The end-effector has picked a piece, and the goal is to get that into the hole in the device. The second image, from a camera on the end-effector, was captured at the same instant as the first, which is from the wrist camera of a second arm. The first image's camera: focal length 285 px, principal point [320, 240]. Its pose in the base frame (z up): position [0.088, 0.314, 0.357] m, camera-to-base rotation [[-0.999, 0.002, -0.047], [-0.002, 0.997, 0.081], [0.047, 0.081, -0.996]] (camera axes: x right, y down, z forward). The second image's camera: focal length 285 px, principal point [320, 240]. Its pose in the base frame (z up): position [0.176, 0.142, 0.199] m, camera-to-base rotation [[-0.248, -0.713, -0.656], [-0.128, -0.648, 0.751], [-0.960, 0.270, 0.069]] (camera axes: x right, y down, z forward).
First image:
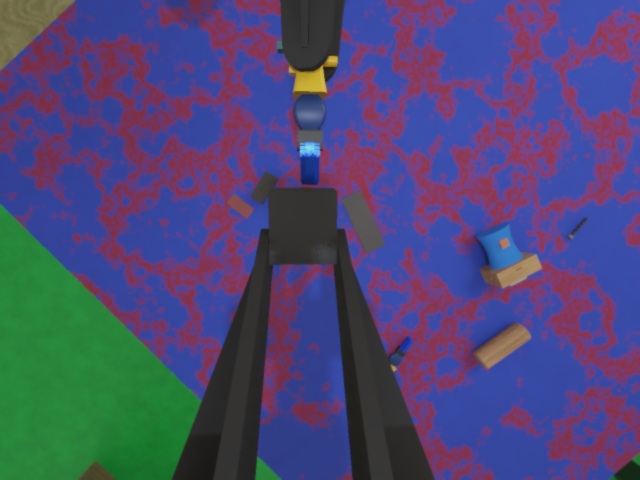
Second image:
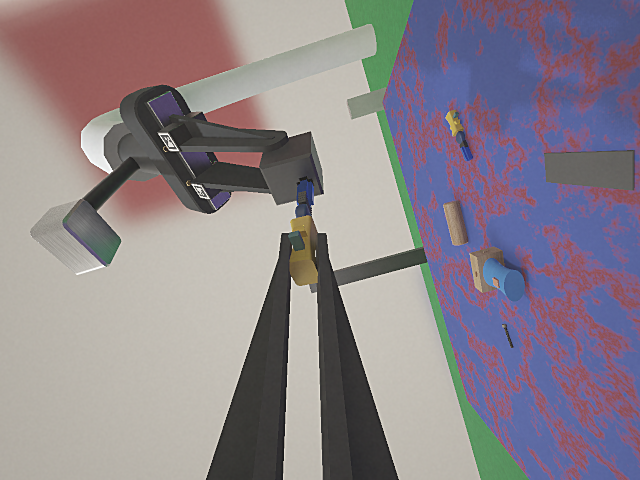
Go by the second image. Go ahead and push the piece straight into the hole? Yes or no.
Yes. It's lined up and straight, so guide it straight in.

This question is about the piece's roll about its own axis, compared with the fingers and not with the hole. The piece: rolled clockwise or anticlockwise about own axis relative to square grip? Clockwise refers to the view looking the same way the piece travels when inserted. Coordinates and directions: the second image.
Anticlockwise

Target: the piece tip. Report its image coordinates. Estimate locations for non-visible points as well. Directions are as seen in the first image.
[309, 184]

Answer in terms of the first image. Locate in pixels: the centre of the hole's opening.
[309, 187]

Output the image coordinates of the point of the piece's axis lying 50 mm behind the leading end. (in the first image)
[309, 77]

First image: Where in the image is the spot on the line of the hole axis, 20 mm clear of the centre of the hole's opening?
[309, 146]

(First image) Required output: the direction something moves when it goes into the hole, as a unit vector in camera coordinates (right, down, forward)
[-0.01, 0.98, 0.18]

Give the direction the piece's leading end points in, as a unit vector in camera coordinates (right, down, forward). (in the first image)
[-0.01, 0.98, 0.18]

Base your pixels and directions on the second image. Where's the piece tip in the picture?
[305, 185]

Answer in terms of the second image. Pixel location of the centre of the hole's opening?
[305, 184]

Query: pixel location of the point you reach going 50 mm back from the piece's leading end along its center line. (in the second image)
[304, 239]

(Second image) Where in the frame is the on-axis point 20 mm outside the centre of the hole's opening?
[305, 202]

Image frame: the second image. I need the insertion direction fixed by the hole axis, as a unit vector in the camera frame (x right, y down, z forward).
[-0.03, -0.67, 0.74]

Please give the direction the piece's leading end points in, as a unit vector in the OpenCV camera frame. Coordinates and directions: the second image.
[-0.03, -0.67, 0.74]

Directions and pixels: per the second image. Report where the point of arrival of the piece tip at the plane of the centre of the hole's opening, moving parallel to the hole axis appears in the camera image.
[305, 184]

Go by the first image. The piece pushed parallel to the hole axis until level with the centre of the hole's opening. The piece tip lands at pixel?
[309, 187]
